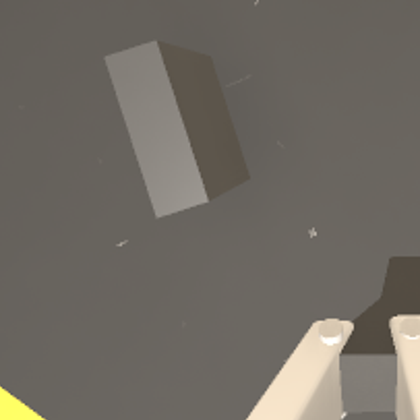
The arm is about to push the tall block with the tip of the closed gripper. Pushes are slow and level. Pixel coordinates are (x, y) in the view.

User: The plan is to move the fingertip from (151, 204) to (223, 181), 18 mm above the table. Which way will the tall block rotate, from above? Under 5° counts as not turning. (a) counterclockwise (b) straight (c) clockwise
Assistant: a

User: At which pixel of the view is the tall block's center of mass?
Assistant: (187, 126)

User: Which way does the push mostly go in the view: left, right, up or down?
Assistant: right
